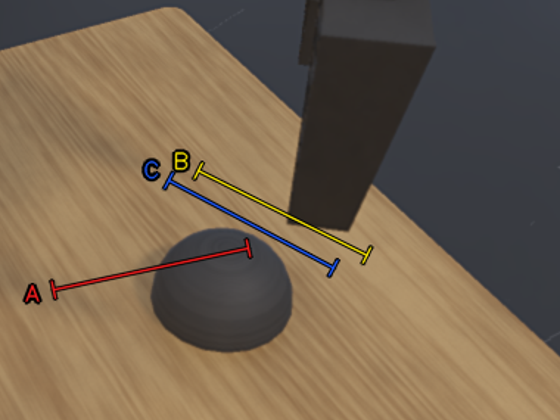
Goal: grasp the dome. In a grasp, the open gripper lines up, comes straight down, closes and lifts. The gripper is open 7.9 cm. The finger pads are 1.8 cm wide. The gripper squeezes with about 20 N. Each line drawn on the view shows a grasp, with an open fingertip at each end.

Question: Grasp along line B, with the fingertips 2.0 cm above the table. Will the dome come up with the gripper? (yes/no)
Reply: no
